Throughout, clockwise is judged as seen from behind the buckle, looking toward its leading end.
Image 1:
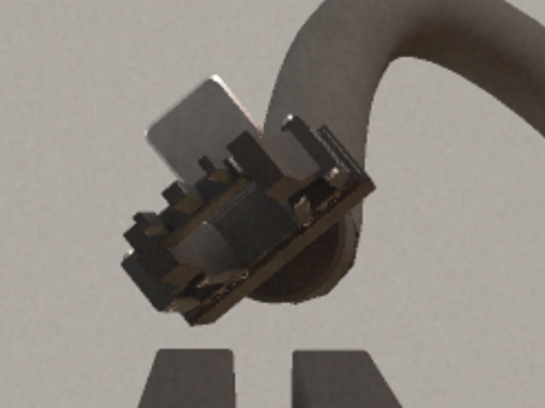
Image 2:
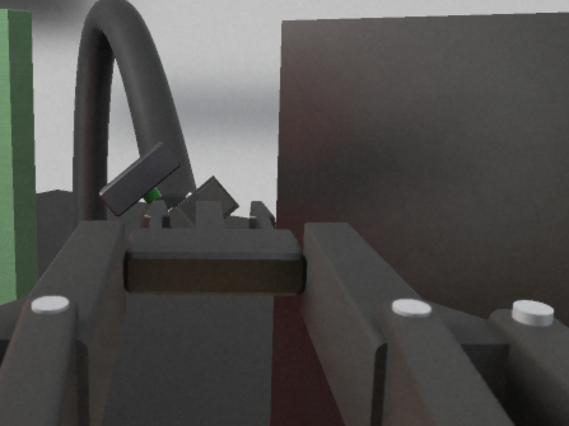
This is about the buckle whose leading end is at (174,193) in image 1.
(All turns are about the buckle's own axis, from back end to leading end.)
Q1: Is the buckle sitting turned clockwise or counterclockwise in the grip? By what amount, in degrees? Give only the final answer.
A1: 0.0°
